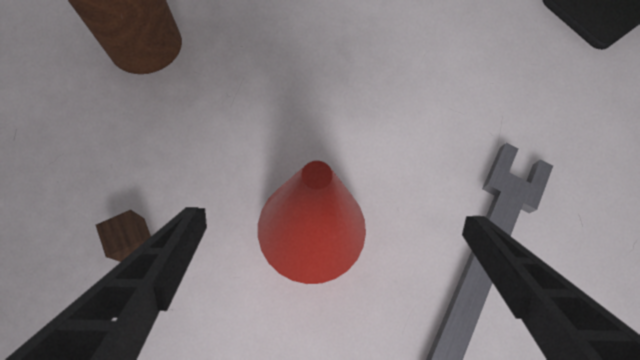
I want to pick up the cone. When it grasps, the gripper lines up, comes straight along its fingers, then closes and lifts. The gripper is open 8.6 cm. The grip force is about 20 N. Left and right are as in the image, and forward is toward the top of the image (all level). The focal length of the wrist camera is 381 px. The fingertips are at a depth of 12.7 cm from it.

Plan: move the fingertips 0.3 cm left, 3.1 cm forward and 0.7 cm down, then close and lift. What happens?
The fingers miss it, and close on air.
